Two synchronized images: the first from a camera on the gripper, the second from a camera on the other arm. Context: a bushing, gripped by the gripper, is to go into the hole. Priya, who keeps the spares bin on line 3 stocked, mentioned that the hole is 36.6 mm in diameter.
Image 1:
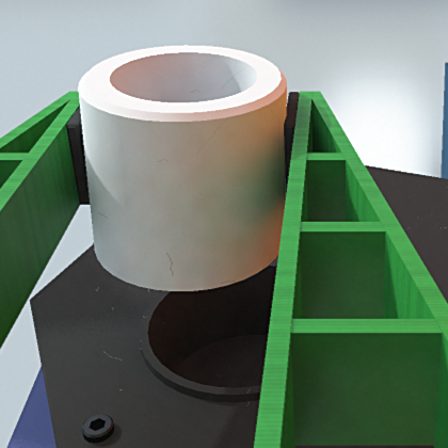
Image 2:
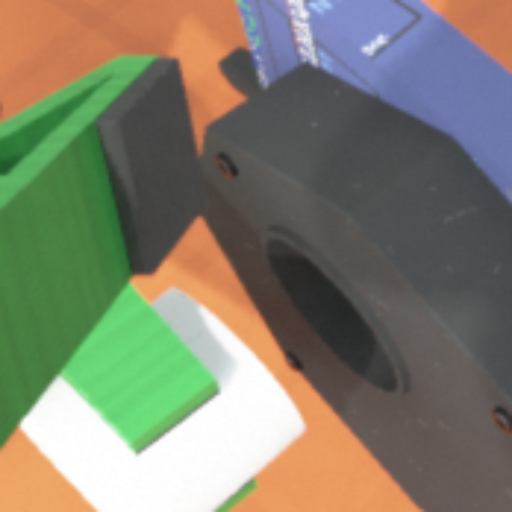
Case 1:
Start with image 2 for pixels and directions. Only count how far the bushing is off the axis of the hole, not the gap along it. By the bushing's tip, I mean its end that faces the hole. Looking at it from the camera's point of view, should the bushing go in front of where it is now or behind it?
behind
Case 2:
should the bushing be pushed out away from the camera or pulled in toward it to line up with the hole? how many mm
pushed out away from the camera, 7.7 mm
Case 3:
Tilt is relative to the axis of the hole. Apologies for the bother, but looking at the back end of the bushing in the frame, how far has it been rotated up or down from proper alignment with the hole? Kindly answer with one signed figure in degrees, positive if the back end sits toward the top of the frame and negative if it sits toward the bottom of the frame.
-3°
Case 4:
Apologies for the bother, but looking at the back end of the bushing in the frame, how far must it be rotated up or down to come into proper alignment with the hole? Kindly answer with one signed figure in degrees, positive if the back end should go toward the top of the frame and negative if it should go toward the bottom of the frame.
+3°
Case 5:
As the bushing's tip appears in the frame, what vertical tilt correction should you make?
Tip tilted down
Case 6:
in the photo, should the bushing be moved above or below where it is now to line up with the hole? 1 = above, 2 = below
2
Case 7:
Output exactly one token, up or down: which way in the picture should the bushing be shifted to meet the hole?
down
